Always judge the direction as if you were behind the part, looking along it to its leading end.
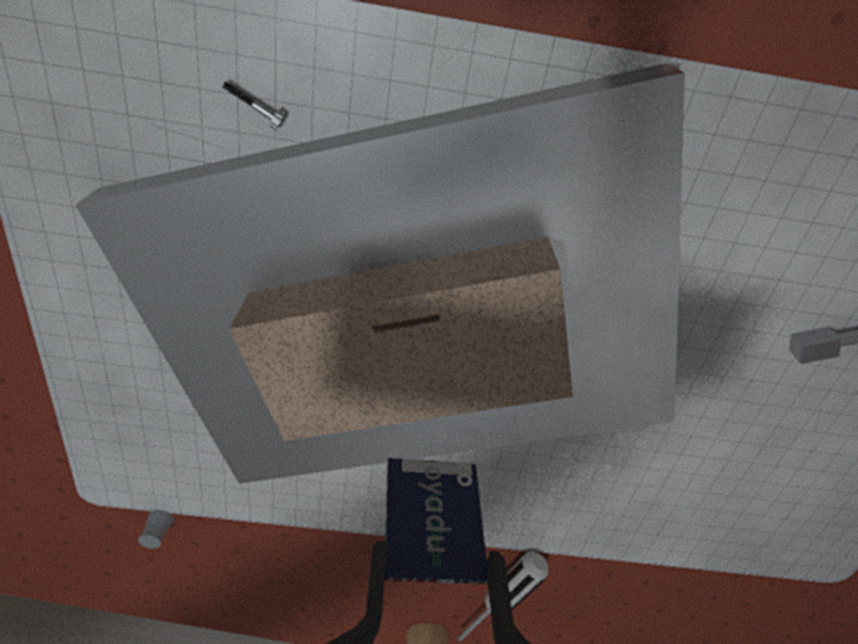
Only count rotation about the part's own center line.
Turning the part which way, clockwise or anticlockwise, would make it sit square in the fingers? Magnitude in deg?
0.3° anticlockwise
